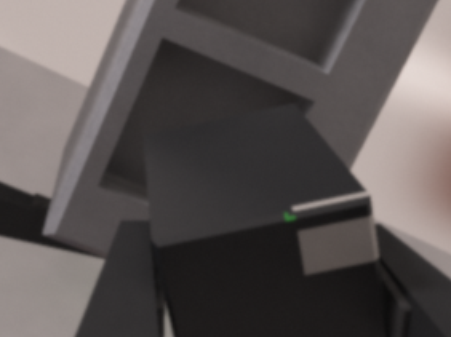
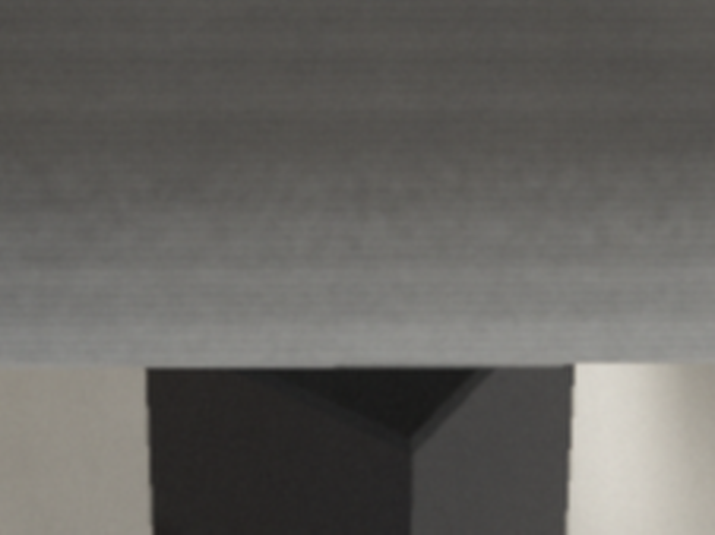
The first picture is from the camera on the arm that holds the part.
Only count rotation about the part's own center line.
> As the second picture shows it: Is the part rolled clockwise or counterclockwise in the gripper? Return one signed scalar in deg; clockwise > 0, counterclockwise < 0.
13
